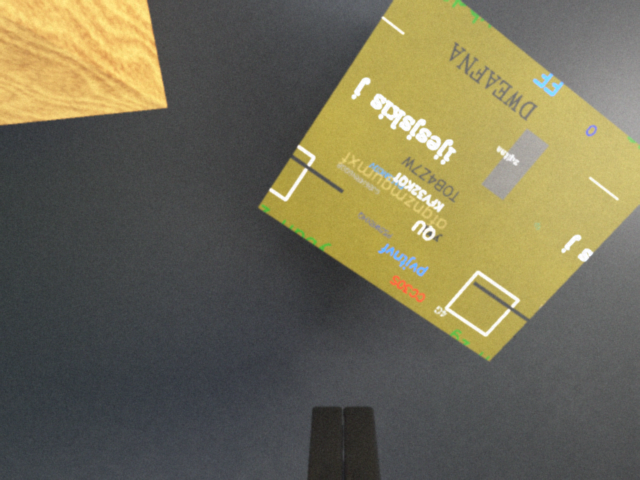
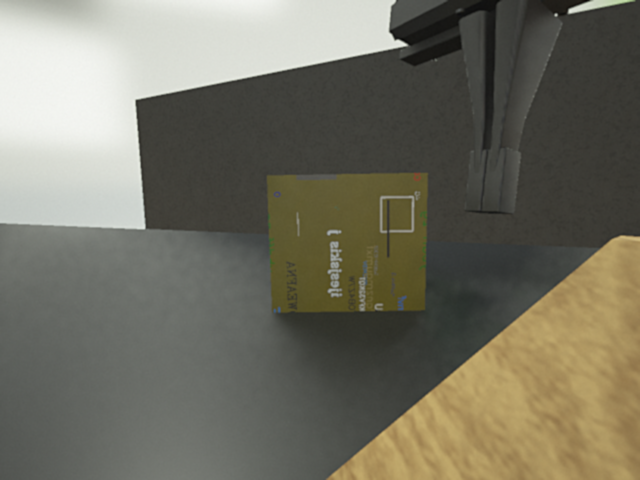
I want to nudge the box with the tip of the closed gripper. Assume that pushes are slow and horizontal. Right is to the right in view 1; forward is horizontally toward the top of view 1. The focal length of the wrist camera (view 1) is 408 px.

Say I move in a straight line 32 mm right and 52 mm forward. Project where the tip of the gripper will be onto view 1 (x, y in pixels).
[463, 270]

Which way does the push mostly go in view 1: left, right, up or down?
up

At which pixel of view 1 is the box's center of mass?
[432, 174]

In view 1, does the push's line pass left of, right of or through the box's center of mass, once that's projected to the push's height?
Right of it

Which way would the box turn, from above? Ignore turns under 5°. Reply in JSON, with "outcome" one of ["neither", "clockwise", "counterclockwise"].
{"outcome": "counterclockwise"}
